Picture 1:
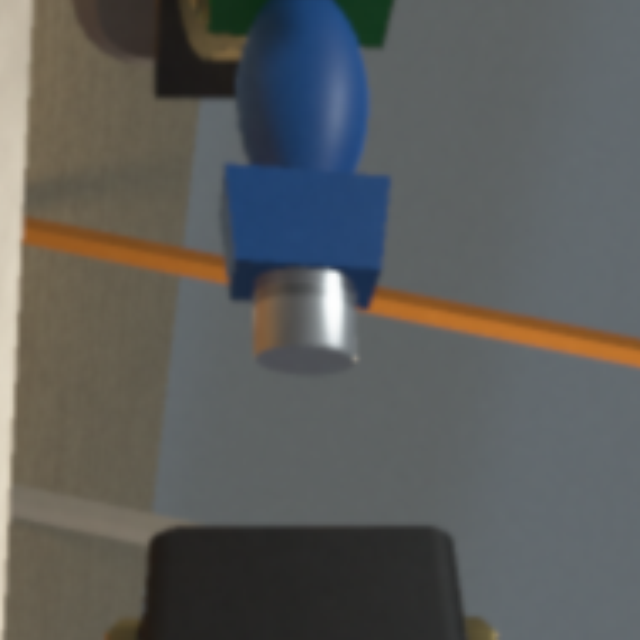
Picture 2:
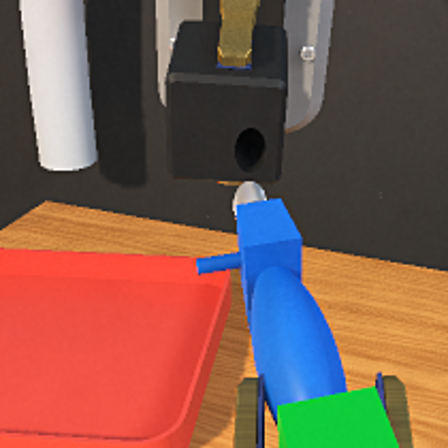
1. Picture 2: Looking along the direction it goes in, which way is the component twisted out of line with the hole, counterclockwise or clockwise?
It's twisted 5° counterclockwise out of line.
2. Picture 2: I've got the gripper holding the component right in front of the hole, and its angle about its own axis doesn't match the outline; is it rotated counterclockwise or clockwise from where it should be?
It's rotated 5° counterclockwise from where it should be.
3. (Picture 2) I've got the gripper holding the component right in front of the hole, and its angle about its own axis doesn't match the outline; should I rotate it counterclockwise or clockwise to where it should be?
Rotate it 5° clockwise.
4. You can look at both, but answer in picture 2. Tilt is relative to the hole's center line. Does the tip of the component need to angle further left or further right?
Further right
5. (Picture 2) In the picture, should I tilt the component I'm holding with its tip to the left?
No
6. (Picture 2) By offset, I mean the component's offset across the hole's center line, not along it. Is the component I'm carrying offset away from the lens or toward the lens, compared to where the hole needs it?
It's offset toward the lens.
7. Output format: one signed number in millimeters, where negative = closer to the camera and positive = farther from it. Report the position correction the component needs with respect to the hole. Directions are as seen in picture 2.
5.1
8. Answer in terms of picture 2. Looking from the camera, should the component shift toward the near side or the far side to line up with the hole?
Far side
